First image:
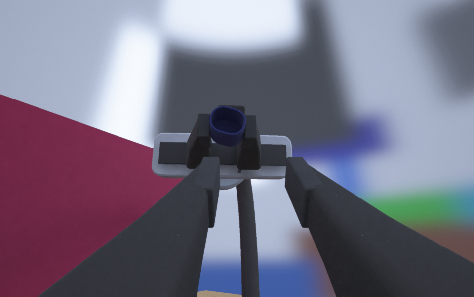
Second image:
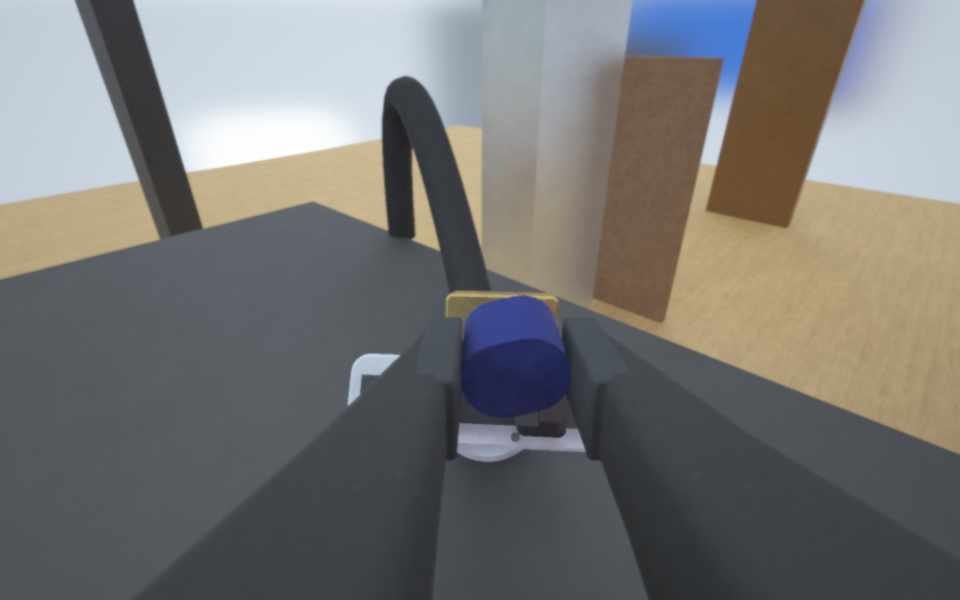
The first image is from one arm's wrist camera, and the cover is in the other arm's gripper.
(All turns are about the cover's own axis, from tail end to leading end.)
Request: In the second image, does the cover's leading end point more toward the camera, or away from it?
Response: Away
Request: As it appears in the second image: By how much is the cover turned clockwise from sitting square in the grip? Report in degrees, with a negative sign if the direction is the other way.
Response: -15.0
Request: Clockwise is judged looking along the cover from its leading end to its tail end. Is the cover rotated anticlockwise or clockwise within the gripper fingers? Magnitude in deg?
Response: Clockwise, 15.0 degrees
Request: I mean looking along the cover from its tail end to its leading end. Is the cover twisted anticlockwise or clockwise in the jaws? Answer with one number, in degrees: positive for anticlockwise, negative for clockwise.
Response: 15.0
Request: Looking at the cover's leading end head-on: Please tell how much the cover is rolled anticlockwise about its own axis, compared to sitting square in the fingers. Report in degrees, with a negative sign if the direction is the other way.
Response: -15.0
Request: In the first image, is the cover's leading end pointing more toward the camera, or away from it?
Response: Toward
